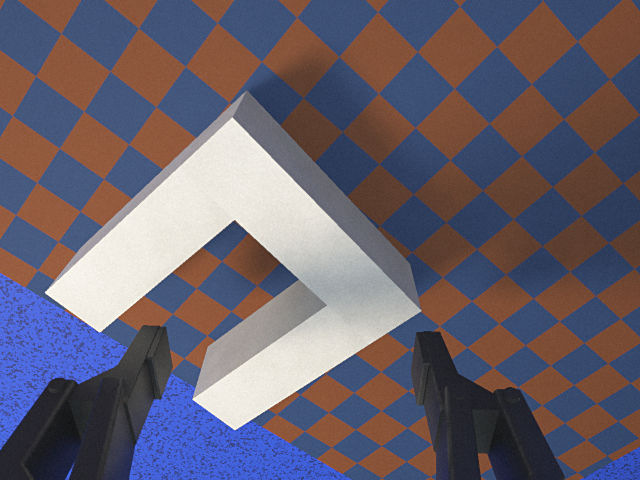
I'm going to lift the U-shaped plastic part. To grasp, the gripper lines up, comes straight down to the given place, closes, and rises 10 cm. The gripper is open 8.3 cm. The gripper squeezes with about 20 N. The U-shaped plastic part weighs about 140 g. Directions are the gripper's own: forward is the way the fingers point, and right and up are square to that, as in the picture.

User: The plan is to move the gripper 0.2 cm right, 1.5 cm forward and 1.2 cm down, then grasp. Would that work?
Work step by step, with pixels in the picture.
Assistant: Open fingertips: (188, 345) and (408, 350)
Their height above the table: 2.1 cm
Way in: clear.
The fingers overlap it by 0.8 cm from their tips.
Width at the pads: 5.0 cm
Once gripped, the pads press on it head-on.
Weight: about 140 g
Center of mass: (253, 267), 3.5 cm horizontally from the middle of where it's gripped
The pads can hold that.
Answer: Yes

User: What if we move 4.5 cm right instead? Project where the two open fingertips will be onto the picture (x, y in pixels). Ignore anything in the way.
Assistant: (301, 349) and (545, 354)

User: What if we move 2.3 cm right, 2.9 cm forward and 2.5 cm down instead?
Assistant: (251, 347) and (452, 352)

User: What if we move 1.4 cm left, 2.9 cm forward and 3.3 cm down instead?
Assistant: (165, 359) and (362, 363)

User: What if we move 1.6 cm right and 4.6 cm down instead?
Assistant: (227, 438) and (443, 443)
